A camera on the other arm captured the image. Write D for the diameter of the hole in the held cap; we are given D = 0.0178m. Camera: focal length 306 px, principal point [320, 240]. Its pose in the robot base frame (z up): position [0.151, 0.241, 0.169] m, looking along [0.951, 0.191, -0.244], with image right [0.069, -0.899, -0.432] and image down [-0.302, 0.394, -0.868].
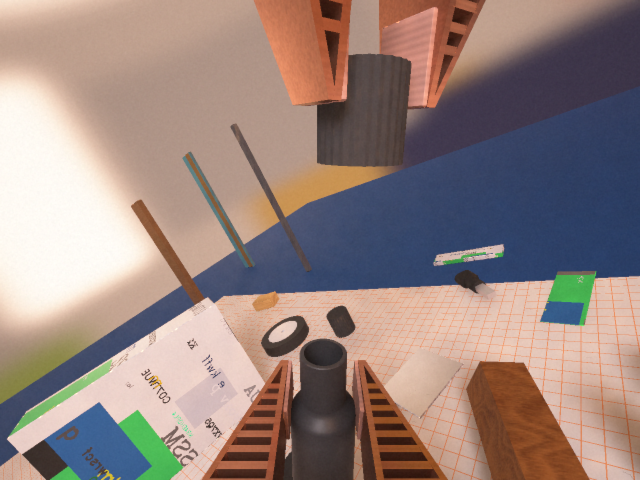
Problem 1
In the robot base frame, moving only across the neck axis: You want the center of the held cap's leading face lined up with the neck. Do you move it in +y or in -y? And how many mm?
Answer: +y, 9 mm

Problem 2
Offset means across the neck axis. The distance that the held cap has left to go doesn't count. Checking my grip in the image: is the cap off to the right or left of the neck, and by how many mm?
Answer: Right, 10 mm

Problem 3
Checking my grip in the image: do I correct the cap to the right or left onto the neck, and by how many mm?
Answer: Left, 10 mm

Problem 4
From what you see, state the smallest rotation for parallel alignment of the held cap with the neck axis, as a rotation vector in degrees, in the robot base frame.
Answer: [-1, 1, 0]

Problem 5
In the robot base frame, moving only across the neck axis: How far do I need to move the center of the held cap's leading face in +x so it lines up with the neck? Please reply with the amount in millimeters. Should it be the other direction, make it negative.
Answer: 8

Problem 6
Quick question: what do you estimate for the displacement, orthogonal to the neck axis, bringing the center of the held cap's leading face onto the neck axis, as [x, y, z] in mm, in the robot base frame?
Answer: [8.0, 8.9, 4.3]

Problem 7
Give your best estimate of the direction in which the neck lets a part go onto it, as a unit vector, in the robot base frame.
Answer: [0.00, 0.43, -0.90]

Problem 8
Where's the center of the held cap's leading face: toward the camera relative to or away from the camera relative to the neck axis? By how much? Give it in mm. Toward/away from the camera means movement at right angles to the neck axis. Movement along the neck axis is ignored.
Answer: toward, 8 mm

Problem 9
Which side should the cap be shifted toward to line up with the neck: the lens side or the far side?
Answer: the far side
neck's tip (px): [323, 352]
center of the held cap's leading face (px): [359, 163]
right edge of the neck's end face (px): [347, 353]
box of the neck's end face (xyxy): [299, 338, 347, 369]
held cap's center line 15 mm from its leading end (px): [361, 101]
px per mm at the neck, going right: 2.8
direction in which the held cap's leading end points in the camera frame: [-0.01, 0.95, 0.32]
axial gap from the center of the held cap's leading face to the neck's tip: 67 mm
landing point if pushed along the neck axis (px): [351, 369]
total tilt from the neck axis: 1°
